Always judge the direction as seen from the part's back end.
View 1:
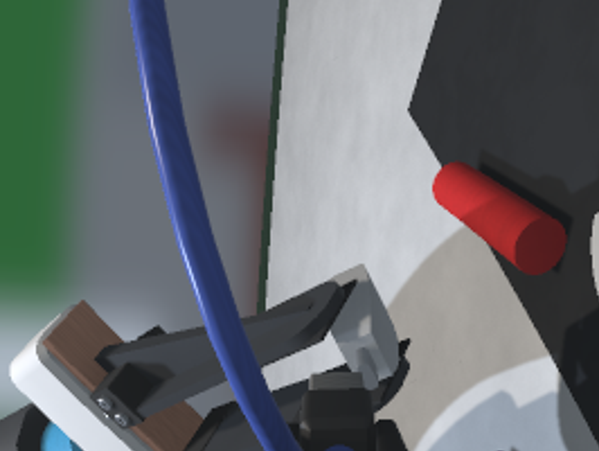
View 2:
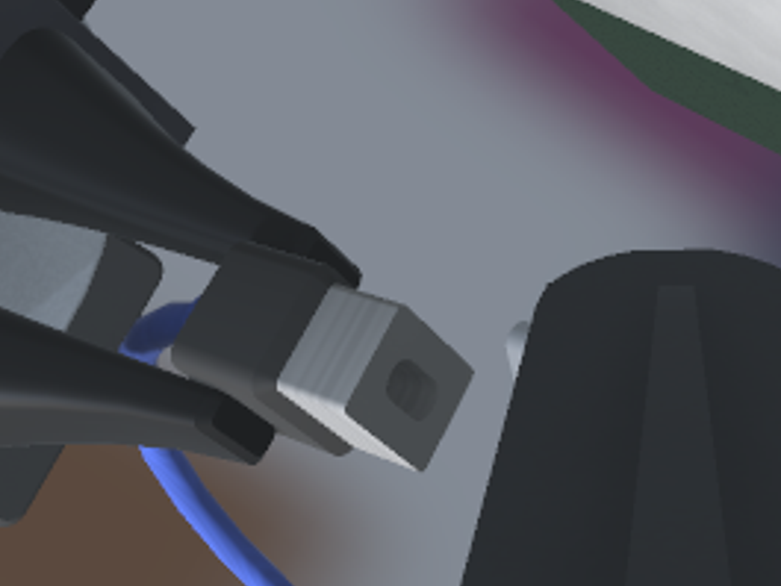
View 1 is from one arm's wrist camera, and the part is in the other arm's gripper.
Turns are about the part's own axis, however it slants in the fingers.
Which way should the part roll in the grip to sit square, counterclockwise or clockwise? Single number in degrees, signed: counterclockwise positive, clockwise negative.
-15.0
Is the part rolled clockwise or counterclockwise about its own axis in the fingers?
Counterclockwise
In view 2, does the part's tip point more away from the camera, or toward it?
Away
